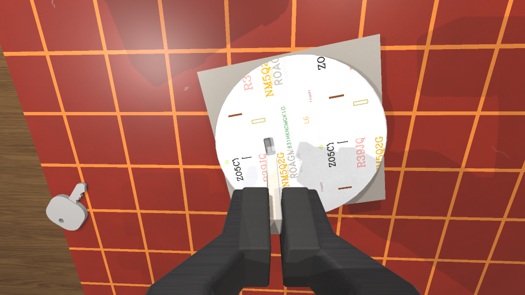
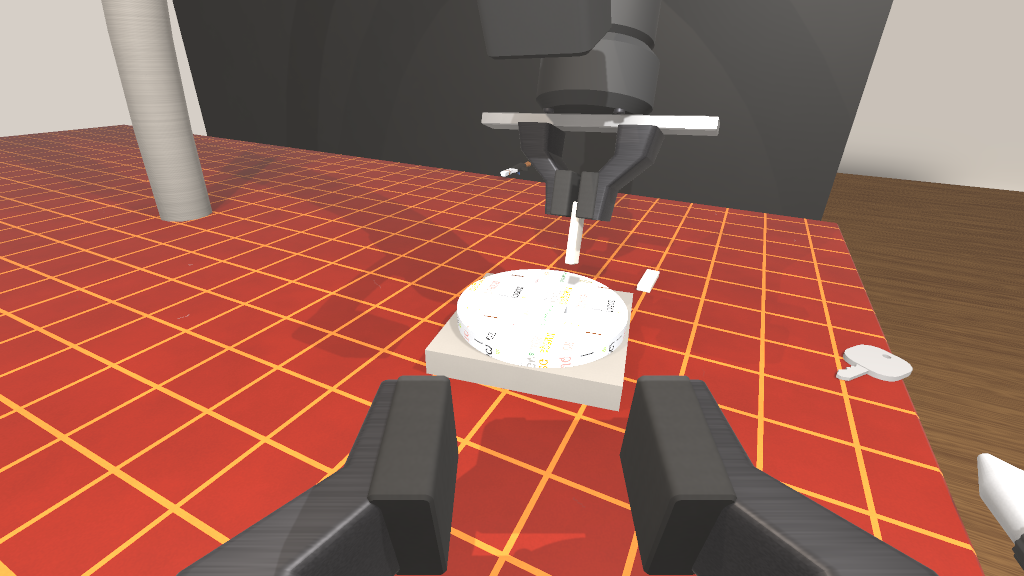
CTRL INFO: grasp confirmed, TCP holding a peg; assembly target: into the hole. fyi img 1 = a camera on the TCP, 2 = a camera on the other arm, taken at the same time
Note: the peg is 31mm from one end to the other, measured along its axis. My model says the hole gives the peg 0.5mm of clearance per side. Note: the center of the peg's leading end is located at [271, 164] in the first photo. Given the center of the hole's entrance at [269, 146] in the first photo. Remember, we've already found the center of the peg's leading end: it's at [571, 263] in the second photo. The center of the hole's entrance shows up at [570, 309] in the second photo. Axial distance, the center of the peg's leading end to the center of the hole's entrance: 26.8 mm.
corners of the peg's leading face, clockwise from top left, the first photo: [267, 157], [275, 157], [275, 171], [267, 171]
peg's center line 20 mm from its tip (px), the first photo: [273, 201]
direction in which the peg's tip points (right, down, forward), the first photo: [0.00, -0.60, 0.80]
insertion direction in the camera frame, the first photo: [0.05, -0.32, 0.95]
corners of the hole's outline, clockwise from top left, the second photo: [566, 304], [576, 305], [573, 314], [563, 313]
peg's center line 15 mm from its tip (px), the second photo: [575, 234]
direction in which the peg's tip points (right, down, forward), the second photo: [-0.12, 0.98, 0.15]
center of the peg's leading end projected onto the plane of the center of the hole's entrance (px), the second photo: [567, 309]
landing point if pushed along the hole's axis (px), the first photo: [271, 145]
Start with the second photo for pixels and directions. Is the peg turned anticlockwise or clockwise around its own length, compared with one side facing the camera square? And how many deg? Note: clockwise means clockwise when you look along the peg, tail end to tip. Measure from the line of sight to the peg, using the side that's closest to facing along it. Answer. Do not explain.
18 deg clockwise
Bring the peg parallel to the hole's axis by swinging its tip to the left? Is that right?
no
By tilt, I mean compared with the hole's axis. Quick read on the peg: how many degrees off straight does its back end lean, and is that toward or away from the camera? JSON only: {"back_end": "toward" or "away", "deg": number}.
{"back_end": "away", "deg": 18}
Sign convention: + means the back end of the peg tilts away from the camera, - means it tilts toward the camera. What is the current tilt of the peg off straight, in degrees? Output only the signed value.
+18
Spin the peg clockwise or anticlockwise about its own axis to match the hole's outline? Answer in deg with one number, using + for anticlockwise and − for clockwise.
12
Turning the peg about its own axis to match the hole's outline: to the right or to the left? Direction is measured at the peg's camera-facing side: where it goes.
right
